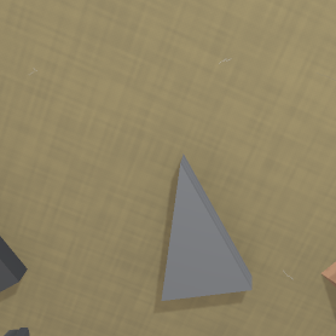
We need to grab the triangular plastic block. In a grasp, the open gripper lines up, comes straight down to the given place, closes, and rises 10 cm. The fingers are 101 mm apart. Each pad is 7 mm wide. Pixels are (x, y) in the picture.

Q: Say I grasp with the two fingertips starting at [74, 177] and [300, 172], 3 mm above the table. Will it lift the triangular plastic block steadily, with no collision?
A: Yes
